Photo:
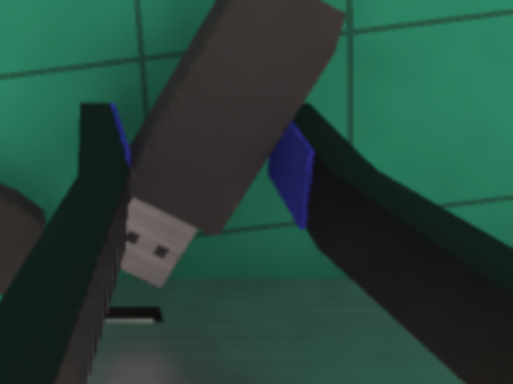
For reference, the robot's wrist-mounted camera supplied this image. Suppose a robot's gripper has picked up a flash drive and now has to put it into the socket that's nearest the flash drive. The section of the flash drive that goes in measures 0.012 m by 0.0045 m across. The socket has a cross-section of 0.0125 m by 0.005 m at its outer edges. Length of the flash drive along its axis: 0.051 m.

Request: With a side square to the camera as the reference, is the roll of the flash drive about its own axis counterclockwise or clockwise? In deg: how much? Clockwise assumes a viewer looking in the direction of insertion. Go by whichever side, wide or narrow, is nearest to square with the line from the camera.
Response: 20° counterclockwise

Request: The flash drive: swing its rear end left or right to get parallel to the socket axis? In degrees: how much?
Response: 27° left

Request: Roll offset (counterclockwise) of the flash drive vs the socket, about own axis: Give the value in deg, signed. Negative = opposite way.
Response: 0

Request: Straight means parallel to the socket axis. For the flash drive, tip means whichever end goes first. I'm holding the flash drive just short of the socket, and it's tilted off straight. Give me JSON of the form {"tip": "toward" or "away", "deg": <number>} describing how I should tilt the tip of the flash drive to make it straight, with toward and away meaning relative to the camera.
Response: {"tip": "away", "deg": 9}

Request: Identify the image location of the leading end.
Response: (126, 267)

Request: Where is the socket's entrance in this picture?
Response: (123, 314)

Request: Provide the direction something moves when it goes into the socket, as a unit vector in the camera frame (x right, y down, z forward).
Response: [0.00, 0.92, 0.38]

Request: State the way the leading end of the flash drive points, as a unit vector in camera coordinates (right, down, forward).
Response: [-0.46, 0.85, 0.26]

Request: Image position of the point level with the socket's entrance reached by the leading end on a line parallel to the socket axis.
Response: (123, 314)
